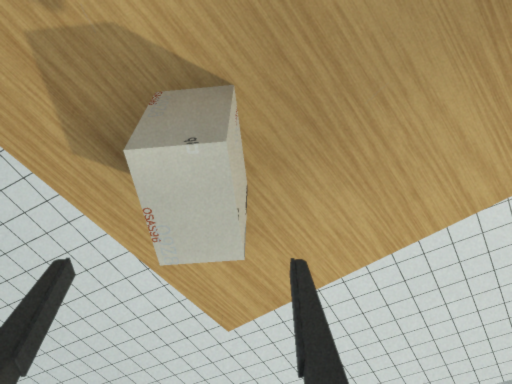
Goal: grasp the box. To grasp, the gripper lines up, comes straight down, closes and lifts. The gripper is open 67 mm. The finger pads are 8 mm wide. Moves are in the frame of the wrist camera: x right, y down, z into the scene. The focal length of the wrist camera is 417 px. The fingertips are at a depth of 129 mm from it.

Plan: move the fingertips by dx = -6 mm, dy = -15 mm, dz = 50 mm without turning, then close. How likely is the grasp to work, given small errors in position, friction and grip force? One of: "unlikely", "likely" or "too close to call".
too close to call
